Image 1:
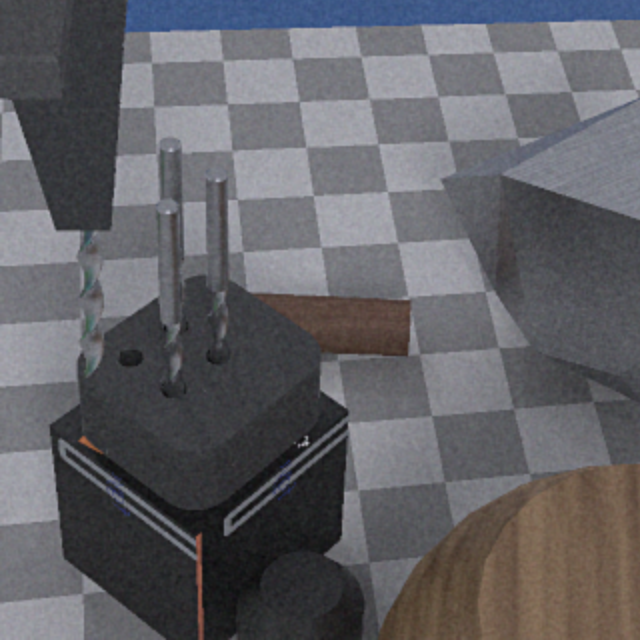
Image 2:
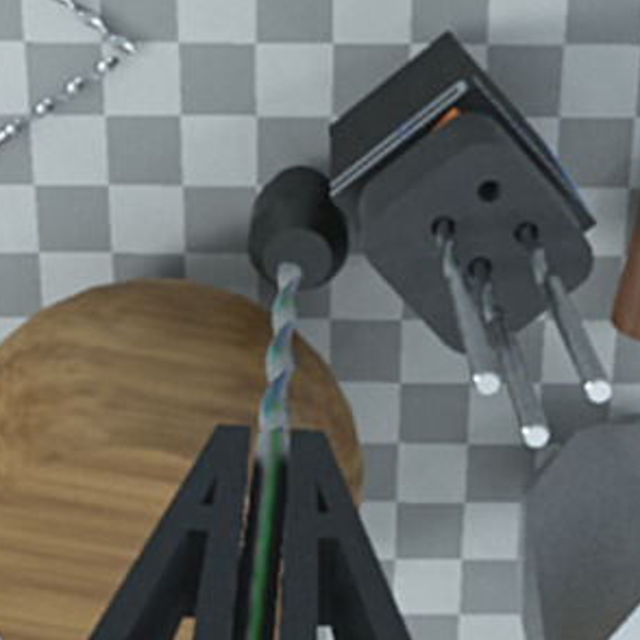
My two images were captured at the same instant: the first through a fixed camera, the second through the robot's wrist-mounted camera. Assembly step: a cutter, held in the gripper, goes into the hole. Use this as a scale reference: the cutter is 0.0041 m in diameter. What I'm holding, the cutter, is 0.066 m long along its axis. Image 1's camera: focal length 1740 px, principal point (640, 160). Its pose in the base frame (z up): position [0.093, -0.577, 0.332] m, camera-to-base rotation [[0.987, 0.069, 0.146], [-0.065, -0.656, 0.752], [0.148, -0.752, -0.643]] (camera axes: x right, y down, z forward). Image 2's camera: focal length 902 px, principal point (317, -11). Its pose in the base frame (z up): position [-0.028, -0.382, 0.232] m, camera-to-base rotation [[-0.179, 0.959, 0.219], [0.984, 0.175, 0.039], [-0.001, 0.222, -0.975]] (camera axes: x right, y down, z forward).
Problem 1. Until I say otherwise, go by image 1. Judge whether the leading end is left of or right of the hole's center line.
Left

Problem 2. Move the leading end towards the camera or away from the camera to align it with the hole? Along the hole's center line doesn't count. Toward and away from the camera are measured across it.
Away

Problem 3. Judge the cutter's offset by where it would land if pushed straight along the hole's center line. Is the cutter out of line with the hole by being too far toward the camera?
Yes

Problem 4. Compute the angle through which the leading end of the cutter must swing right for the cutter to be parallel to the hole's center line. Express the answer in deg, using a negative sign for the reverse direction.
2.3

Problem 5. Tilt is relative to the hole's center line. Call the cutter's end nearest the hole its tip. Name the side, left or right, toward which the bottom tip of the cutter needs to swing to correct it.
right

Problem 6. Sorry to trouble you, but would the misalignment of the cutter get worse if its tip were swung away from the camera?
Yes
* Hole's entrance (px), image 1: (130, 357)
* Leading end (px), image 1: (92, 368)
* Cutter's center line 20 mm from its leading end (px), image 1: (90, 287)
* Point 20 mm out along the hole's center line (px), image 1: (126, 287)
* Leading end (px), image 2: (291, 269)
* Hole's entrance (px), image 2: (489, 191)
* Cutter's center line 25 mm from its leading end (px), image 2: (280, 376)
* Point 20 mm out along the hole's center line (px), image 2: (510, 240)
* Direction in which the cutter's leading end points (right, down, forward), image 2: [0.03, -0.26, 0.96]
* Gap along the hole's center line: 40.3 mm
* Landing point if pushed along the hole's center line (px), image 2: (297, 164)
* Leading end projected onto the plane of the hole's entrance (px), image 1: (103, 516)
